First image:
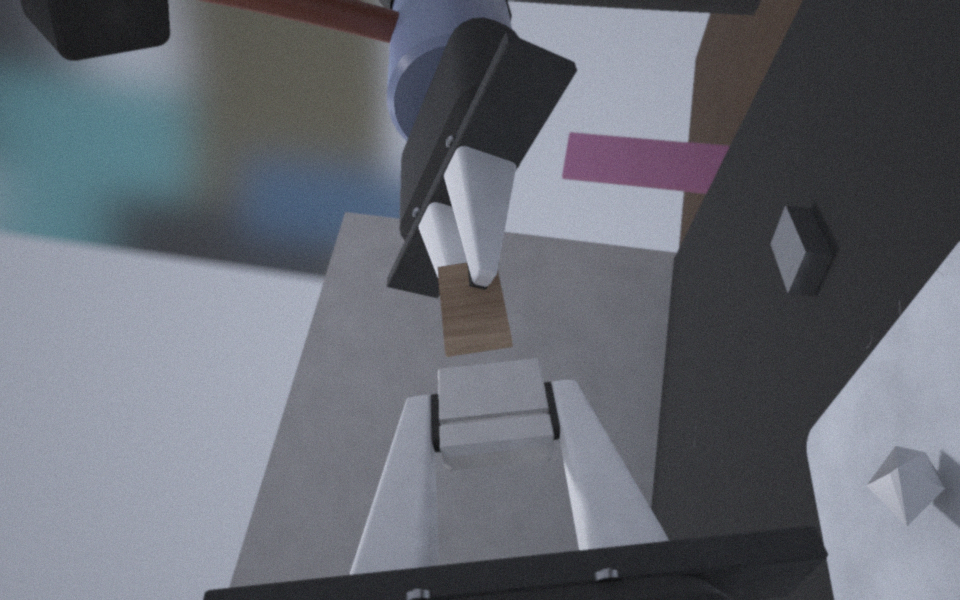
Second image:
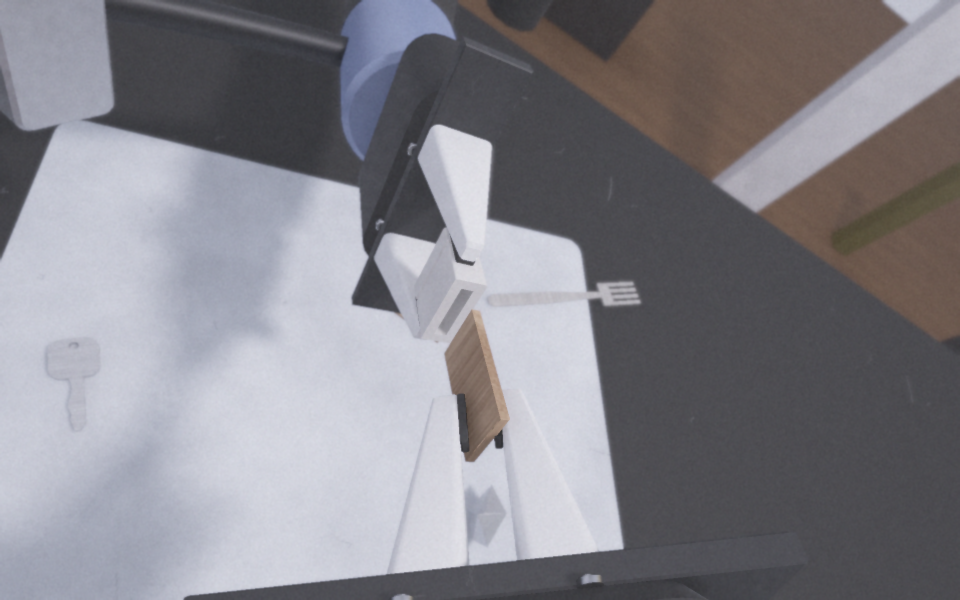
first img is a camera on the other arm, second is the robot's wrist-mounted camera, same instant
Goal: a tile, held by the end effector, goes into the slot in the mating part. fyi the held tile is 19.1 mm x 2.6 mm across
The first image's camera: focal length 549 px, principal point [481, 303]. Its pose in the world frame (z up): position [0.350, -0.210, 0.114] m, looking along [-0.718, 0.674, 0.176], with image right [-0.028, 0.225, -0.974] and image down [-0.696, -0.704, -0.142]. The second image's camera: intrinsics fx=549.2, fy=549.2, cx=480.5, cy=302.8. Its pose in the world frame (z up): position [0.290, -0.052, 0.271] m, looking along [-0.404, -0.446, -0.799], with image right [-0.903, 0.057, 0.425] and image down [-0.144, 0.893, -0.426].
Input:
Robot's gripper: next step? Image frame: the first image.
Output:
Tilt the tile's tail end 2° to the right, pivoting on its leading end. Move the tile 2.2 mm to the right. Then guide it straight in.
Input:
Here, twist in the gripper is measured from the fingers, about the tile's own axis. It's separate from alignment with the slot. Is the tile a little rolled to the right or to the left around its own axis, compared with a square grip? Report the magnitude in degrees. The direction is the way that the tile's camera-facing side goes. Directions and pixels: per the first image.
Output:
Left, 30°
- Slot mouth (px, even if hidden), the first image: [489, 375]
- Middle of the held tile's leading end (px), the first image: [479, 349]
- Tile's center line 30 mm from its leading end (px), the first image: [468, 277]
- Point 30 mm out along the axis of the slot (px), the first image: [481, 296]
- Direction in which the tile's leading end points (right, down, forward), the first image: [0.11, 0.71, -0.69]
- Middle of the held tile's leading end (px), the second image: [461, 332]
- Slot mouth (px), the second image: [453, 313]
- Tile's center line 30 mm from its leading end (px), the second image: [482, 421]
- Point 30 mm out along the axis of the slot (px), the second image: [470, 397]
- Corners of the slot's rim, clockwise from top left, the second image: [461, 288], [473, 291], [445, 335], [434, 333]
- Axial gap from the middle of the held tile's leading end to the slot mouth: 9.2 mm
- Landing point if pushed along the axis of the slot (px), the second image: [456, 308]
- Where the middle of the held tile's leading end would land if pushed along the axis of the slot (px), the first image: [481, 376]
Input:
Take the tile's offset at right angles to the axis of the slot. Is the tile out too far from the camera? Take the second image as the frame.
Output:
No
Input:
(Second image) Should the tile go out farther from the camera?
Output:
Yes
